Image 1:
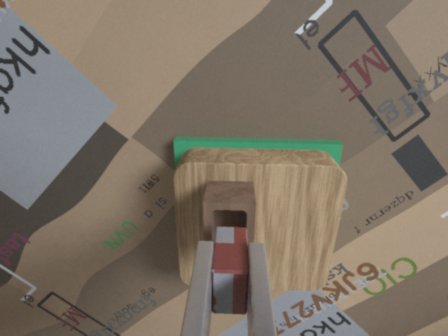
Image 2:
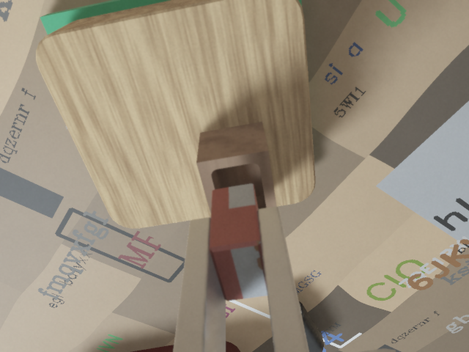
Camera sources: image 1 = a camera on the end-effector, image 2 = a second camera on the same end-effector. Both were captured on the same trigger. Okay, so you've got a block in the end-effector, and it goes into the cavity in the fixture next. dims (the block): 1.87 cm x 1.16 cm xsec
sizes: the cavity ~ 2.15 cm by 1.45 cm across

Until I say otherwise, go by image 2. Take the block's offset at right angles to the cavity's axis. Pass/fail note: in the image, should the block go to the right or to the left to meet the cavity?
To the right
